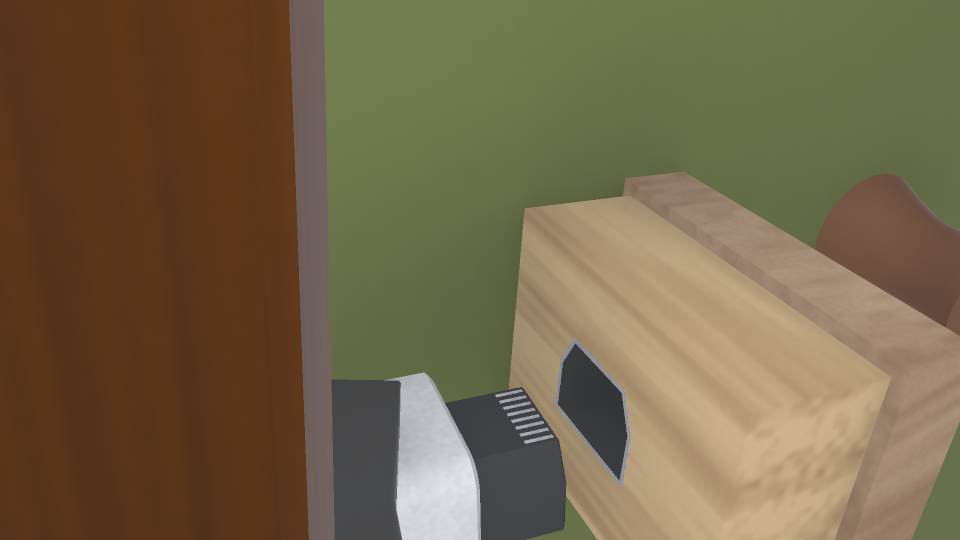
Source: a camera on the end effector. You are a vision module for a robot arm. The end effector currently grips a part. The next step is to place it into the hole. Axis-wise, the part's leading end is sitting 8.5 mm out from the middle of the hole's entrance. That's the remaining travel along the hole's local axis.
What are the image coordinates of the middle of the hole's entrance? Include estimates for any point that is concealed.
(592, 404)
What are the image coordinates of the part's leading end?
(539, 449)
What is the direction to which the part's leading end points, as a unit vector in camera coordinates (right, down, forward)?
[0.95, -0.16, 0.28]
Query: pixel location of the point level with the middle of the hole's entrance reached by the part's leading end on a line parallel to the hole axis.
(599, 434)
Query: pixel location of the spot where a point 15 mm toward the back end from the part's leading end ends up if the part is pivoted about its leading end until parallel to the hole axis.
(425, 477)
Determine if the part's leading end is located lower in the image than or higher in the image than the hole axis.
Lower
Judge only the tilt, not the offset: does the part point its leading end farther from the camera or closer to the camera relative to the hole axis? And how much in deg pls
Closer, 5°
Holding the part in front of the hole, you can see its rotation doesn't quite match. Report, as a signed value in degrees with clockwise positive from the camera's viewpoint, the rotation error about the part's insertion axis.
-3 degrees
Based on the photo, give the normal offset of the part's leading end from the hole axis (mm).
4 mm
